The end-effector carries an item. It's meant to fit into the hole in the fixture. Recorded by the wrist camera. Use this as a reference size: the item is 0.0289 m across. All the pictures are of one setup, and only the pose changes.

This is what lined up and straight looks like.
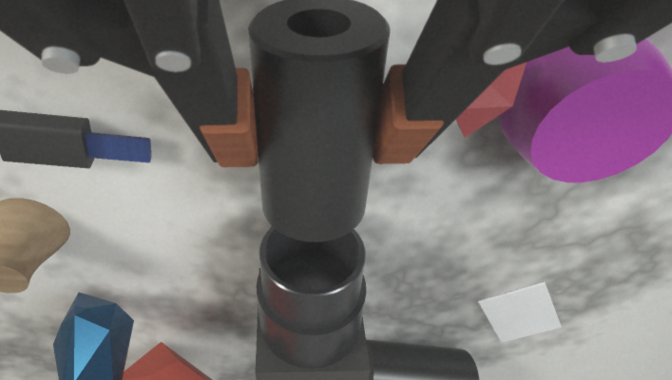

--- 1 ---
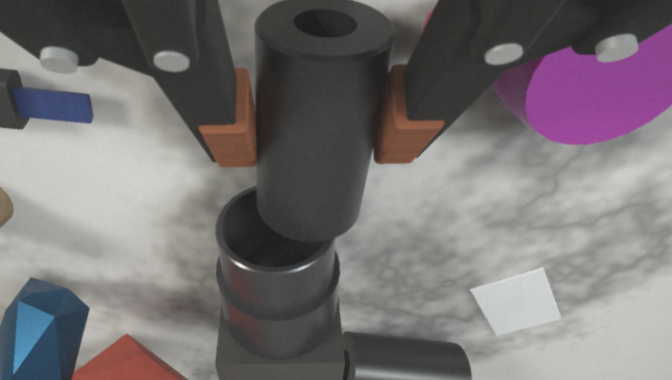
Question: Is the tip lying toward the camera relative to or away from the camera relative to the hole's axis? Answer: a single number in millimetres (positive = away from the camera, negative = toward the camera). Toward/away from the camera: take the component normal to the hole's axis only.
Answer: 6.6
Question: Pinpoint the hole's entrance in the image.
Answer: (275, 223)
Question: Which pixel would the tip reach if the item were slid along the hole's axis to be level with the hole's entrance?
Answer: (308, 205)
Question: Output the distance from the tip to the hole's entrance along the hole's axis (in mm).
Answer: 1.4 mm

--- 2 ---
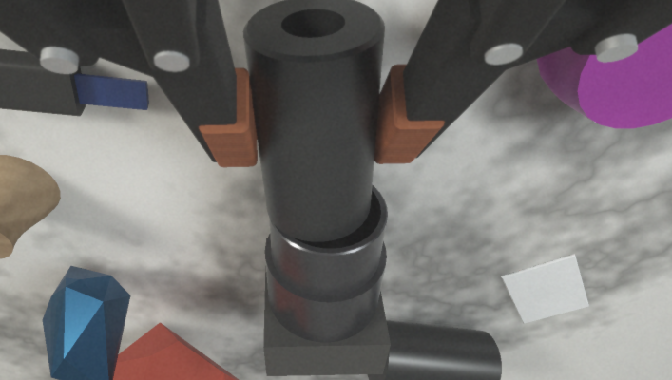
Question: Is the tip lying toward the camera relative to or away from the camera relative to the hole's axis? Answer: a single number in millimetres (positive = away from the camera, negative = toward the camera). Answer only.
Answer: 1.1
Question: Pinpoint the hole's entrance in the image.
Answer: (327, 207)
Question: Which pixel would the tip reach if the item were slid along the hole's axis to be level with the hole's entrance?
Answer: (317, 203)
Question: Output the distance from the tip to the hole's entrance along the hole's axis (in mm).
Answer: 0.8 mm

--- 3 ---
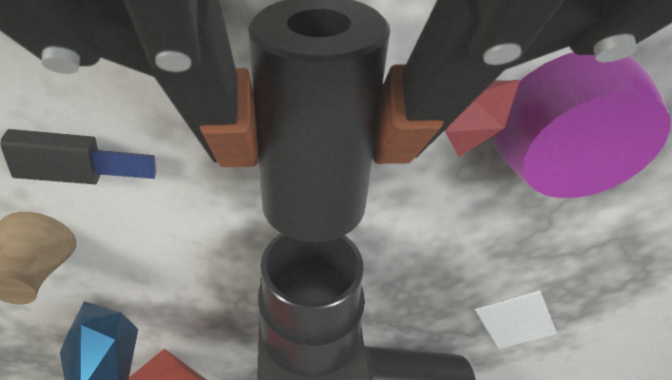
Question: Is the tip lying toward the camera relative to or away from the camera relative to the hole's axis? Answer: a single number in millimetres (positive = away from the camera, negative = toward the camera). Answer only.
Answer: 0.0
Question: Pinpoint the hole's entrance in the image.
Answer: (311, 262)
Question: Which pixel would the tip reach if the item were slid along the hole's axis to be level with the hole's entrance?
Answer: (312, 262)
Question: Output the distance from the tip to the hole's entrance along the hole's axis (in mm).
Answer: 27.9 mm

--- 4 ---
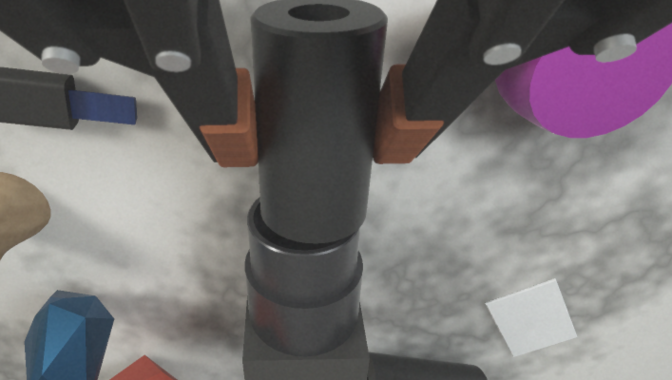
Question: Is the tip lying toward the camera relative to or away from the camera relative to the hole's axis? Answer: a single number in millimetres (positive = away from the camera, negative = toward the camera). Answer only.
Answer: -4.9
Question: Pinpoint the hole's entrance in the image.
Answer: (303, 215)
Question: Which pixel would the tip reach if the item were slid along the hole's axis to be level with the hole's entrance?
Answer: (313, 226)
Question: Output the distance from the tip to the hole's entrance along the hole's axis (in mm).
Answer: 6.6 mm

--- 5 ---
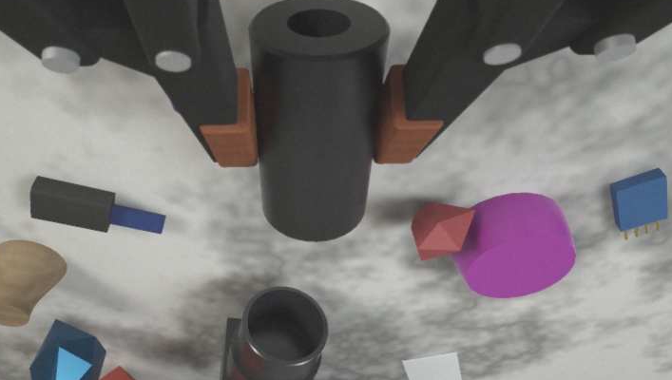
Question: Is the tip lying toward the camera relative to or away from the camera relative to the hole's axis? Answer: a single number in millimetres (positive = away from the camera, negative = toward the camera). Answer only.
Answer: -1.8
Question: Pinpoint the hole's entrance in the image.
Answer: (286, 323)
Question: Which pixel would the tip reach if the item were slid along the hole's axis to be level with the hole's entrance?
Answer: (273, 322)
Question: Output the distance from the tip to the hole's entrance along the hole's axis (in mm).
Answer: 66.2 mm

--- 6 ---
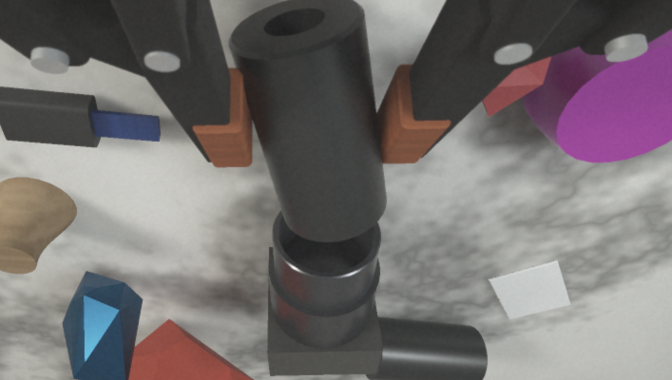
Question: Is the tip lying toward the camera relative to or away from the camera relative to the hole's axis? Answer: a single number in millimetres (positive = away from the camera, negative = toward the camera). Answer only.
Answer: -1.8
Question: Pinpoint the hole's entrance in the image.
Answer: (326, 231)
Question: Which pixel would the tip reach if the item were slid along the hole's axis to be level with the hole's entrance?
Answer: (331, 236)
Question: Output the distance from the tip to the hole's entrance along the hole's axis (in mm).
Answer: 15.3 mm

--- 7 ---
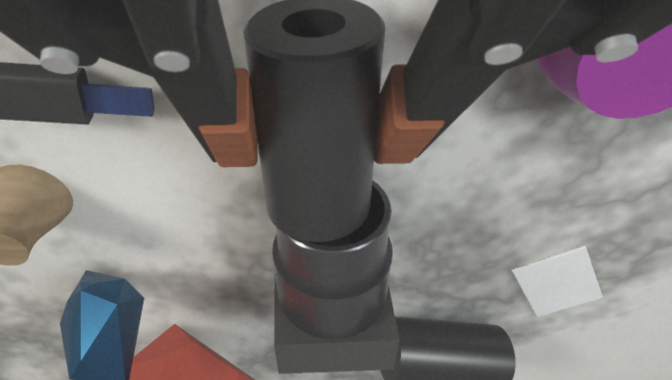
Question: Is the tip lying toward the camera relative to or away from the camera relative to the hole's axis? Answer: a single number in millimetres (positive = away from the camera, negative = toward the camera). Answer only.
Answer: -0.5
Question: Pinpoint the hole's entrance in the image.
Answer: (332, 205)
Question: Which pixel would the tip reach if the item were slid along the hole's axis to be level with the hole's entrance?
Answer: (317, 207)
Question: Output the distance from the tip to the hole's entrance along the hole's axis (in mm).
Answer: 2.2 mm
